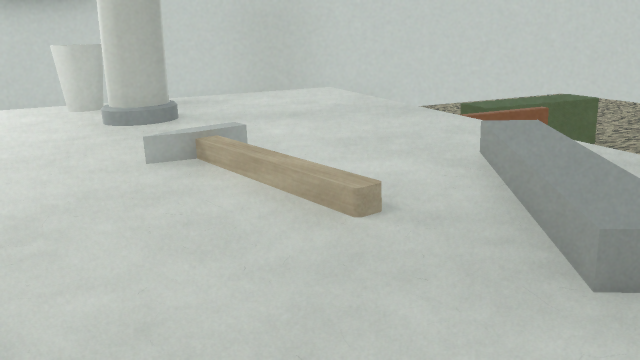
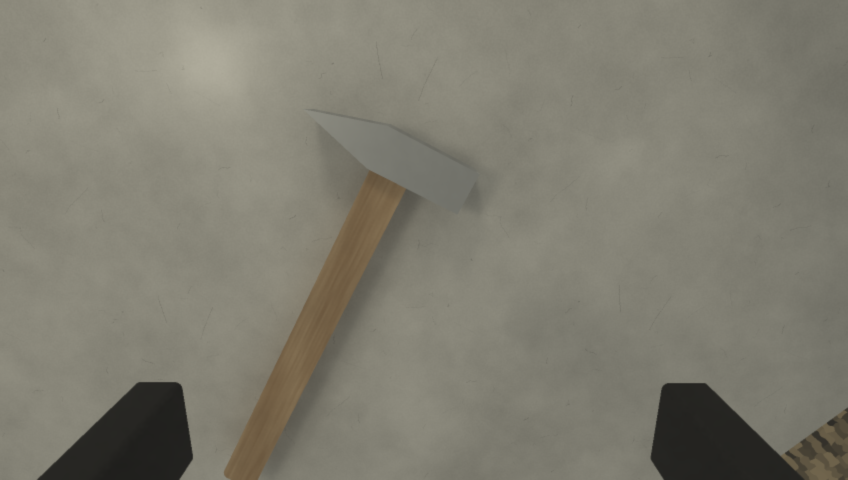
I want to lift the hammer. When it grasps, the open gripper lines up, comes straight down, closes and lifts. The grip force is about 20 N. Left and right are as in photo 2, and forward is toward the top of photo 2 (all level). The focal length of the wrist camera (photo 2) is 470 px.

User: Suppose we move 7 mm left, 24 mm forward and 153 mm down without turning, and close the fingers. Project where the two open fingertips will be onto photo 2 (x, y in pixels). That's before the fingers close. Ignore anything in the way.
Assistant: (311, 189) and (505, 190)

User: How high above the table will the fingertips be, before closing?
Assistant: 9 mm

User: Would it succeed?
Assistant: Yes

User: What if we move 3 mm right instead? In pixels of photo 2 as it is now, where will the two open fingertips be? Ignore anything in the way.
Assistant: (203, 421) and (669, 422)

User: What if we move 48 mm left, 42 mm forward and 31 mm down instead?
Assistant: (36, 199) and (431, 200)

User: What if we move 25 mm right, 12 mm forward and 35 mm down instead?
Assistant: (332, 305) and (689, 305)

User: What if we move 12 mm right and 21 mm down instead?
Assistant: (276, 368) and (663, 369)

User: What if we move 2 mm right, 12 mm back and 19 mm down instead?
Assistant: (238, 414) and (621, 414)

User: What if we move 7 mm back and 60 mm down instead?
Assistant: (275, 325) and (569, 326)

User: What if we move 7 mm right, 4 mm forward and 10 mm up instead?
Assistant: (197, 438) and (718, 438)

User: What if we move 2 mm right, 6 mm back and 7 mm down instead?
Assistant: (213, 426) and (643, 426)
